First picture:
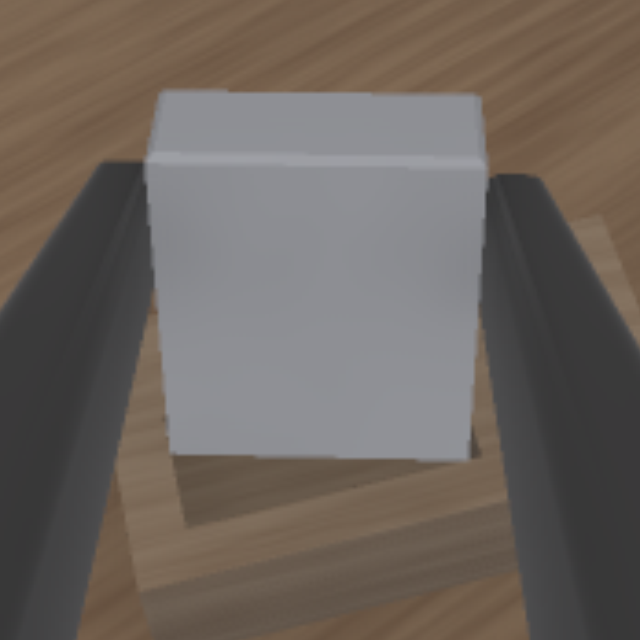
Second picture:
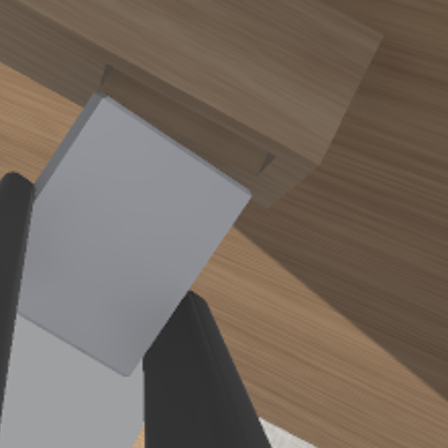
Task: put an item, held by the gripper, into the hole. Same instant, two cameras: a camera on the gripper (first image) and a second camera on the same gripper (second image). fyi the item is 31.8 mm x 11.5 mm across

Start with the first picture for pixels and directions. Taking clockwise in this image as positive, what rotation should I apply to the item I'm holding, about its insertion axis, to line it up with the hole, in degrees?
-16°
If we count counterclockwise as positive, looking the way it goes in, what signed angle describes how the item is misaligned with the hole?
-16°
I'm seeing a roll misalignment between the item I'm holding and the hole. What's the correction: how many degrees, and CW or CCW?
16° CCW
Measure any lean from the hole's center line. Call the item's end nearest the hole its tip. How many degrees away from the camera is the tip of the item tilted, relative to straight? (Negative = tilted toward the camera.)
-21°
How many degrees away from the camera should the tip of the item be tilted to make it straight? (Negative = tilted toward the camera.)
21°
